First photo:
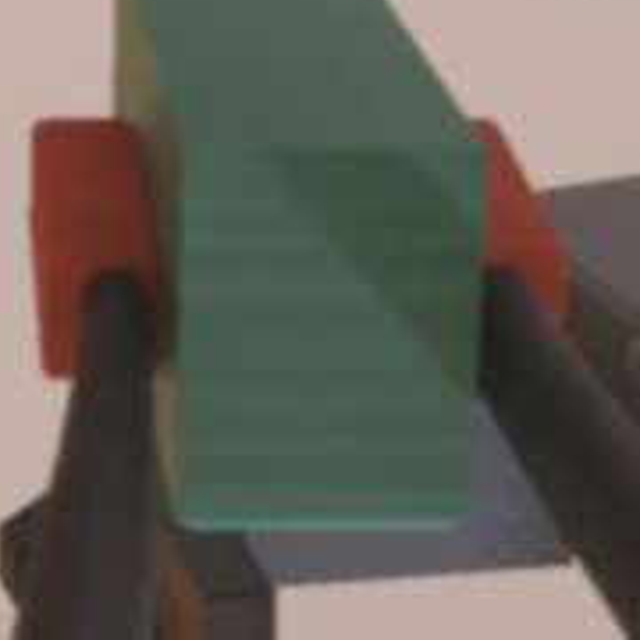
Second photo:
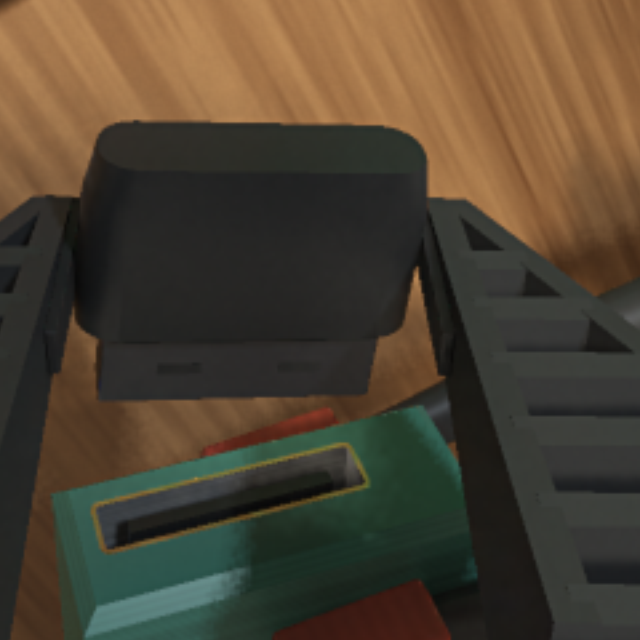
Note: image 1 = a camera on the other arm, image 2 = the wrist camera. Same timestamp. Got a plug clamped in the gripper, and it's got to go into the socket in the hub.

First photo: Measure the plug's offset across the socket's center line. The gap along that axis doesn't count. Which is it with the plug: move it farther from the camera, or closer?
Move it farther from the camera, 1.7 mm.

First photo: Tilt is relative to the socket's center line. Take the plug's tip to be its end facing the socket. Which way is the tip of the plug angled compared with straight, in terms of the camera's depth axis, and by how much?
Away from the camera, 6°

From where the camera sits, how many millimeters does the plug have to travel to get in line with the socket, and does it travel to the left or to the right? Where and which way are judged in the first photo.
3.7 mm, to the right

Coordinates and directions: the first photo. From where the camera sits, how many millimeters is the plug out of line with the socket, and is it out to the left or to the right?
3.7 mm, to the left

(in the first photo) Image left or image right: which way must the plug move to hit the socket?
Image right
